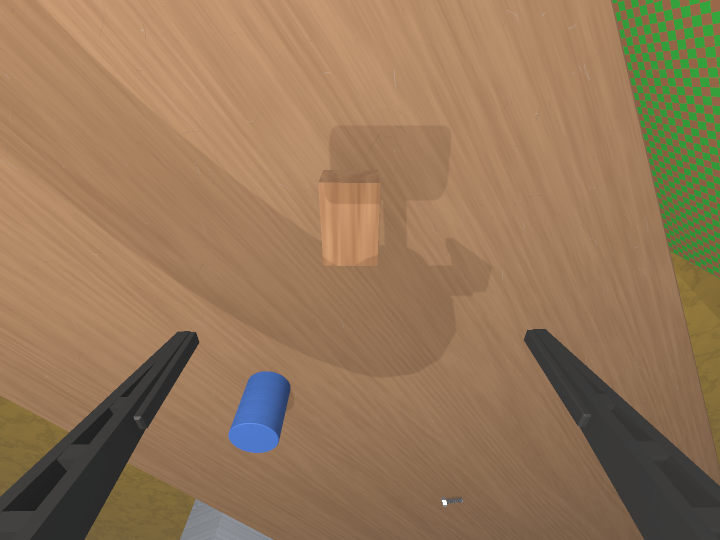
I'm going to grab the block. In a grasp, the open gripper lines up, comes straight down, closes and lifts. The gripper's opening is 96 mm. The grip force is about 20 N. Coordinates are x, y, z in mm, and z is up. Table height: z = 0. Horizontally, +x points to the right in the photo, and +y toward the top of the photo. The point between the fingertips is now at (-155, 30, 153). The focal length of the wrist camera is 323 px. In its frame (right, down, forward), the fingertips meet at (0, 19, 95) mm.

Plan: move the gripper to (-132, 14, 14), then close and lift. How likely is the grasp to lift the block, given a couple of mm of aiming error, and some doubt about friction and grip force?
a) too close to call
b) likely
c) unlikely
a
